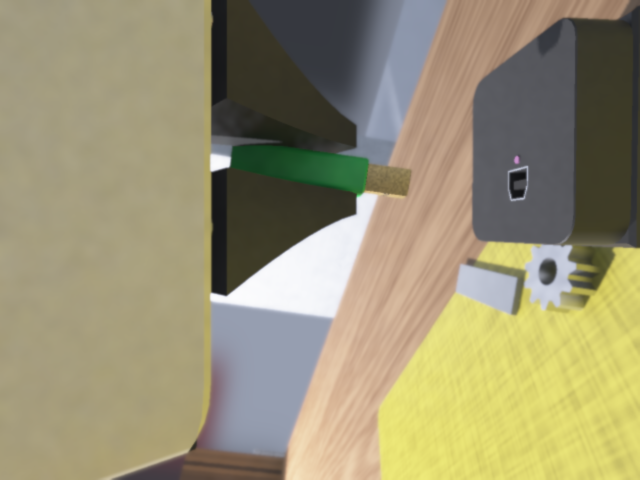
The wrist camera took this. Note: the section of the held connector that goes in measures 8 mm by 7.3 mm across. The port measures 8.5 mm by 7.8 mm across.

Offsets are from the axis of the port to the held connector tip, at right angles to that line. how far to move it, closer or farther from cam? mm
closer, 4.8 mm
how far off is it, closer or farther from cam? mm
farther, 4.8 mm
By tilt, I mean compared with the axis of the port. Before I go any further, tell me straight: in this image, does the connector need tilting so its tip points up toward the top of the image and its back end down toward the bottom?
Yes
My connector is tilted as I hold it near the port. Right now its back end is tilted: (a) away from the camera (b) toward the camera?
a
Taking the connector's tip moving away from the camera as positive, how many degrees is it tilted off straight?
-7°
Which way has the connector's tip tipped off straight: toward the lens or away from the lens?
Toward the lens, by 7°.
